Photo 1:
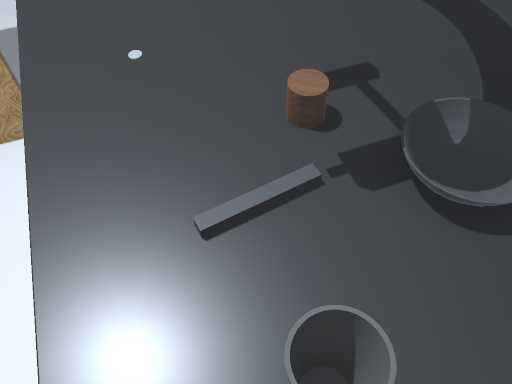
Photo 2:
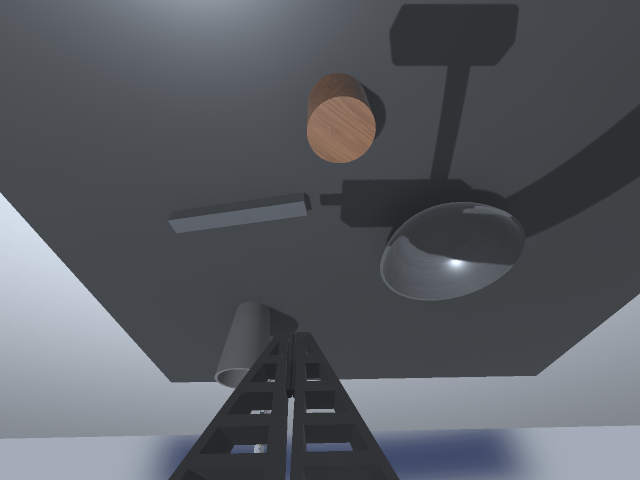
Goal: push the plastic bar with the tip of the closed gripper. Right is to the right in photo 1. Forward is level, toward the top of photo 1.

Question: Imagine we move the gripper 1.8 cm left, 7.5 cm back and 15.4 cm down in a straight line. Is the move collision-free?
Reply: Yes
